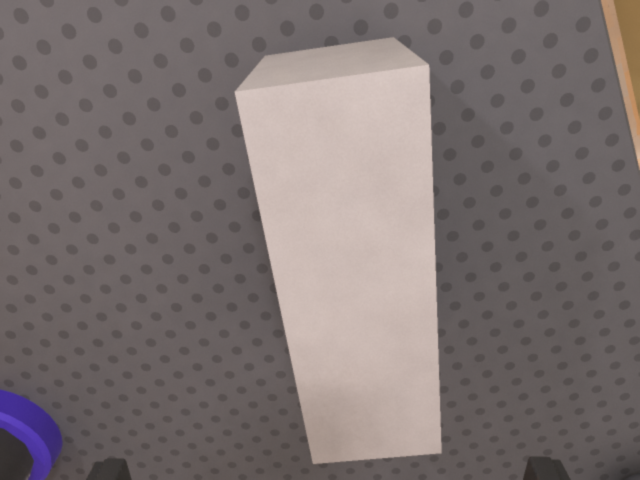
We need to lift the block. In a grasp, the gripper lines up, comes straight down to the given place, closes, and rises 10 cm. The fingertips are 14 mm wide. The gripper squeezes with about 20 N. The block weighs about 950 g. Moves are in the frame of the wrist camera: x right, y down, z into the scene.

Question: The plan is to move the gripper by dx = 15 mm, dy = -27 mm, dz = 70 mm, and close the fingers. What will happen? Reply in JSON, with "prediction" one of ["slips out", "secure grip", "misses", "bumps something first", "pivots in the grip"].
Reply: {"prediction": "misses"}
